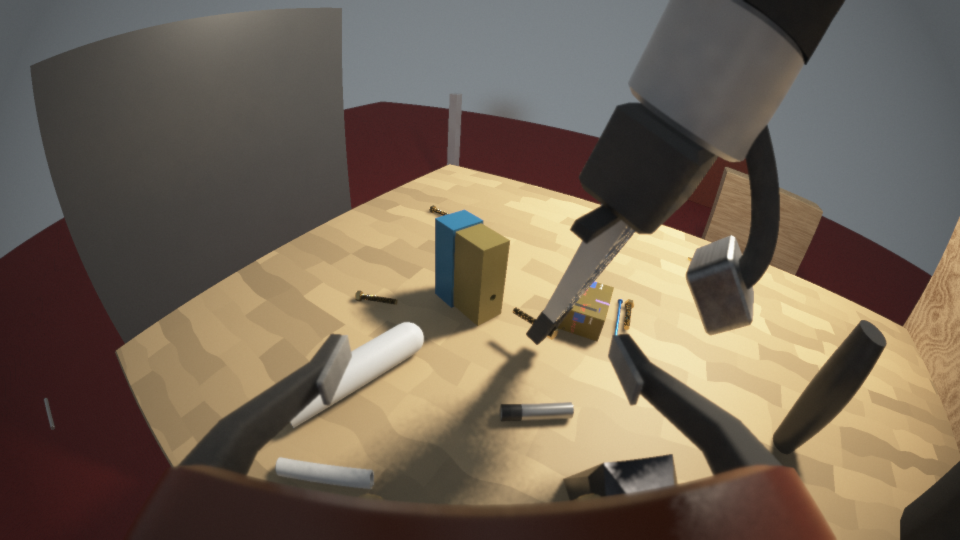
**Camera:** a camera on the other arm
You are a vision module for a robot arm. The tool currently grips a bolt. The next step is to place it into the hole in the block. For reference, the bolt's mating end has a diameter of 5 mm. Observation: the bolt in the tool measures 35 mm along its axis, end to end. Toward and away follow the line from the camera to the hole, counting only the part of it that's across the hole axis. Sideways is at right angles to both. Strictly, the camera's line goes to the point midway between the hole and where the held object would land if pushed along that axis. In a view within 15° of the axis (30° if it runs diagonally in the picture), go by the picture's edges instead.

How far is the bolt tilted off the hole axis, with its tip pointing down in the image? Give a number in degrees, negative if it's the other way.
5

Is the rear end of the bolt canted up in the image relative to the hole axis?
Yes

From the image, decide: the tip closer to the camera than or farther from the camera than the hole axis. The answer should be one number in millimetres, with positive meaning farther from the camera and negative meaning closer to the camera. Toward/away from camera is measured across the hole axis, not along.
1.8
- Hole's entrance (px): (492, 297)
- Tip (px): (514, 310)
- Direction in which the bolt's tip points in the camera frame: [-0.73, -0.42, 0.53]
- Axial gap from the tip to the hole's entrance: 19.7 mm
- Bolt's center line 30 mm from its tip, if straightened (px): (545, 333)
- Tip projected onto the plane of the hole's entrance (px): (495, 296)
